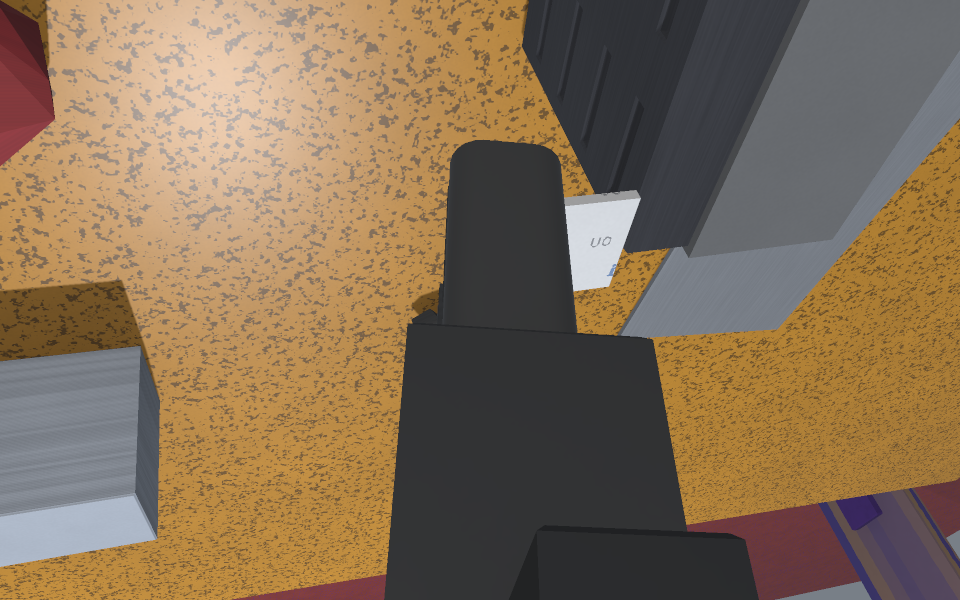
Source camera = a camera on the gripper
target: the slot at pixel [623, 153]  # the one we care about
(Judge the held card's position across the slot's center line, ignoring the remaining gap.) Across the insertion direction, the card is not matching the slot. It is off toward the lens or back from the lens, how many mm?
Toward the lens, 18.2 mm.
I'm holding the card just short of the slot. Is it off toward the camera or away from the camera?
It's off toward the camera.
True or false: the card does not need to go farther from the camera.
False
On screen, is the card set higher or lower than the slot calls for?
lower
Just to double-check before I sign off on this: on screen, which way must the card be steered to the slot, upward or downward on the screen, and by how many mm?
Upward, 17.2 mm
